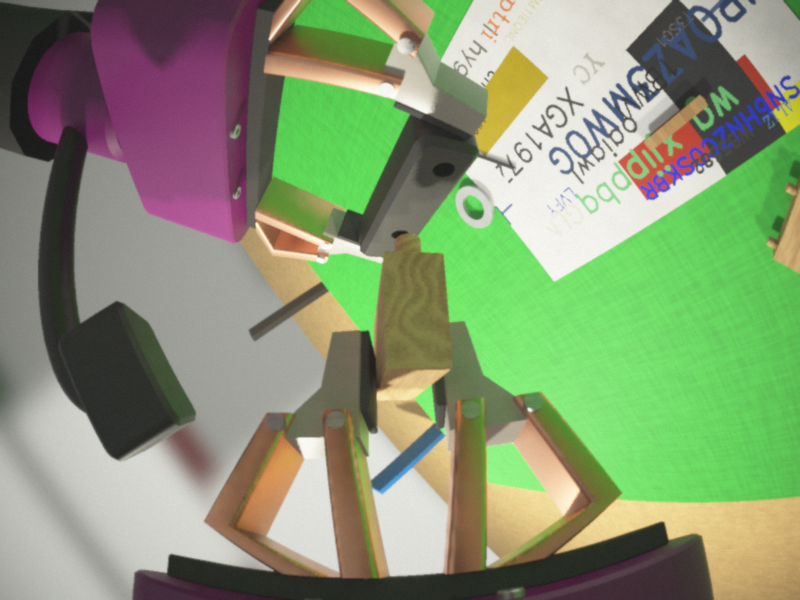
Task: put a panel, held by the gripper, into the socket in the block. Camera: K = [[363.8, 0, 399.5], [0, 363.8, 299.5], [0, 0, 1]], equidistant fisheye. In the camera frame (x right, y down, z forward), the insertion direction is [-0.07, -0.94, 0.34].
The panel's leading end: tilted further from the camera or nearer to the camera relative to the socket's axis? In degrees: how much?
Further, 2°

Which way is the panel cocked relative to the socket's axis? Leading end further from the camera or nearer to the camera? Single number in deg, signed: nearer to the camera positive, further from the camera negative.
-2

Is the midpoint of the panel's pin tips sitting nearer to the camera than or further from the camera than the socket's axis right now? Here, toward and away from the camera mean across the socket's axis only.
Nearer

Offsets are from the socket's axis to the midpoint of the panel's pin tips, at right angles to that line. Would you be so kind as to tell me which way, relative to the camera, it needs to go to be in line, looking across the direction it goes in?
Away from the camera

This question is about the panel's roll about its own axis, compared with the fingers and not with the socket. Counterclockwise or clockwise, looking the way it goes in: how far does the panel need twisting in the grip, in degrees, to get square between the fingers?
counterclockwise, 9 degrees

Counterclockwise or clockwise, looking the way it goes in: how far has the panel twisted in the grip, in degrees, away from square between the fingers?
clockwise, 9 degrees

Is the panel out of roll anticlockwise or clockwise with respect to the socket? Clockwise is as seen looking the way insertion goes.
Anticlockwise

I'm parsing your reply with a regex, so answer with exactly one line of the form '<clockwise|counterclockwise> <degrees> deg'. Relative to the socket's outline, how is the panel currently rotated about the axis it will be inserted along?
counterclockwise 13 deg

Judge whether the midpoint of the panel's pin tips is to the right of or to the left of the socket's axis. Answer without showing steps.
Left

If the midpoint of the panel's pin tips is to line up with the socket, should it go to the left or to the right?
Right

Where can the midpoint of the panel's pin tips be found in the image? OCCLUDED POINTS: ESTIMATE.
[399, 274]

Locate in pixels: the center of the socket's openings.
[419, 206]

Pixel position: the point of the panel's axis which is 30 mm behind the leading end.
[402, 372]

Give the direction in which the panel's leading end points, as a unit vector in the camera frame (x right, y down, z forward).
[-0.03, -0.93, 0.37]

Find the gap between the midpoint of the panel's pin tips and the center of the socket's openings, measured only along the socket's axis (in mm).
29.1 mm

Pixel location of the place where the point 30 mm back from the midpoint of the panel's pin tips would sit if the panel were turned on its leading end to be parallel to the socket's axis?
[406, 373]

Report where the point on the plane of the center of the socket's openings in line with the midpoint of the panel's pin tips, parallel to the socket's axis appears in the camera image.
[392, 196]
